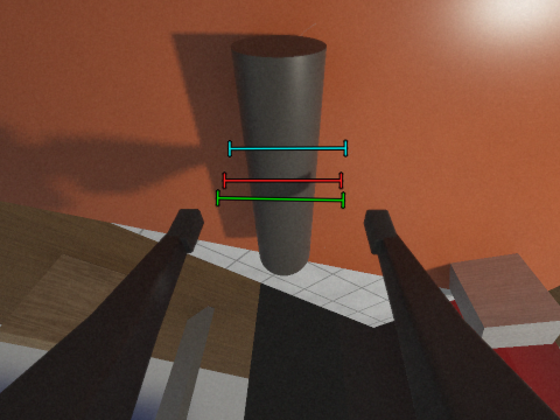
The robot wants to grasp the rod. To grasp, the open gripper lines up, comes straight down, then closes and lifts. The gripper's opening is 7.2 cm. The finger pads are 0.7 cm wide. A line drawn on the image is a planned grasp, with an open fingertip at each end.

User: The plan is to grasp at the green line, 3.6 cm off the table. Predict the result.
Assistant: It slips out of the fingers as they lift.
